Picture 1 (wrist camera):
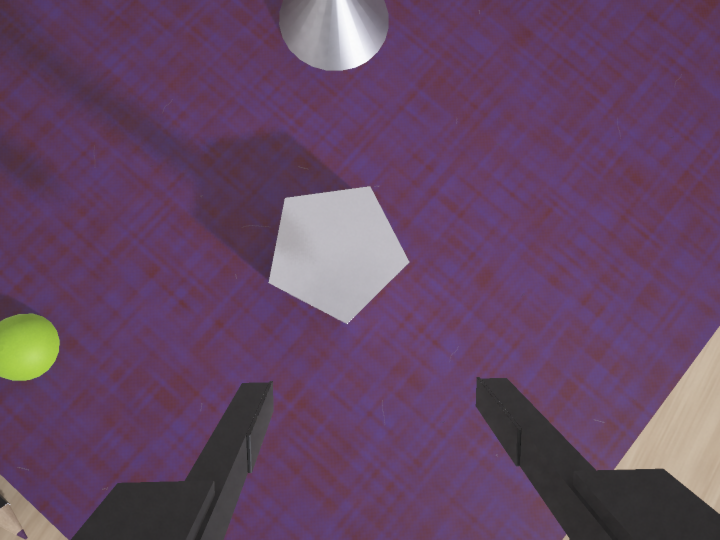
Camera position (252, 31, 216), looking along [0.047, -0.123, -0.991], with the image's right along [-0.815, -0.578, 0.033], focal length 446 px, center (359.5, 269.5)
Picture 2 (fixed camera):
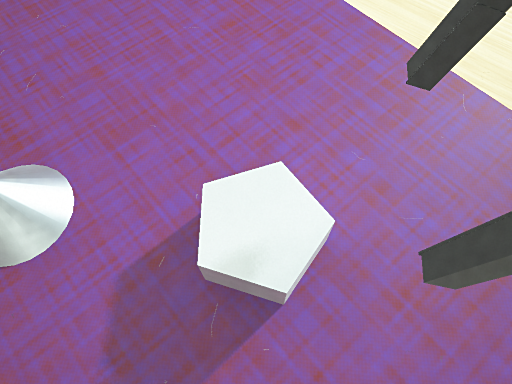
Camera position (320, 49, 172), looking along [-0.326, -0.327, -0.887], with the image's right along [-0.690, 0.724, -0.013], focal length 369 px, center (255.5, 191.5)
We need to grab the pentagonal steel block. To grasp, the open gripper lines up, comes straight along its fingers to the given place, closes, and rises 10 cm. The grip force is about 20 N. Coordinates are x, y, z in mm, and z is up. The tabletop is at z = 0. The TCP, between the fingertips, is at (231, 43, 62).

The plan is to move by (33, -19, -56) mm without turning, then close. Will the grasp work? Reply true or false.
false
